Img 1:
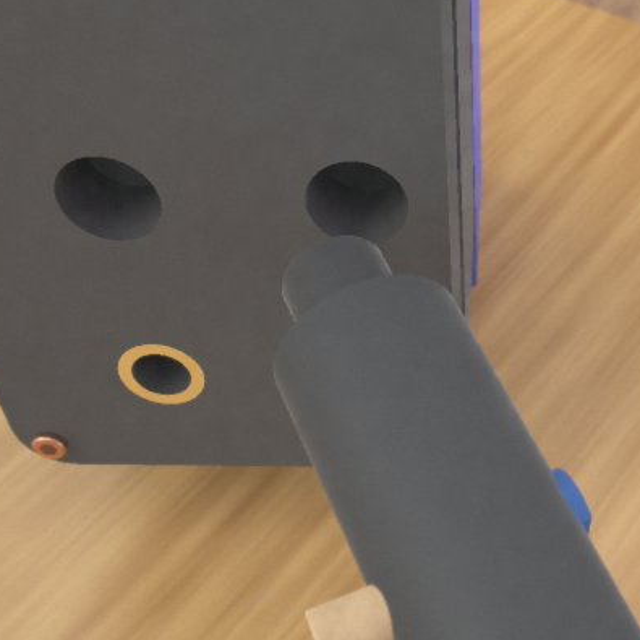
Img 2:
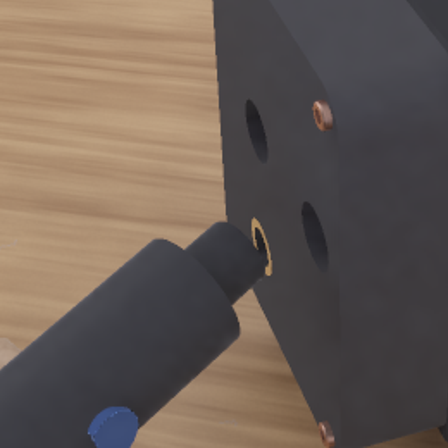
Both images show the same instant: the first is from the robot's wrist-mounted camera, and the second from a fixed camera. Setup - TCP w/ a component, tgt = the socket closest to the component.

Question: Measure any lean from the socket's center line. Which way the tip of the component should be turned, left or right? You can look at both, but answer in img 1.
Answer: It should be turned to the right.
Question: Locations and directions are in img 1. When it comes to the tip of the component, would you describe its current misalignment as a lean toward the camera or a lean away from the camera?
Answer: Toward
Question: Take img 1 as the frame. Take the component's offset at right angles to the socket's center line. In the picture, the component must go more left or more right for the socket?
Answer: More right
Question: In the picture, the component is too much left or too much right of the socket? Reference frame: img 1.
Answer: Too much left
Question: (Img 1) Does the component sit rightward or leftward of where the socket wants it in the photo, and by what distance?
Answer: Leftward, 1.8 mm
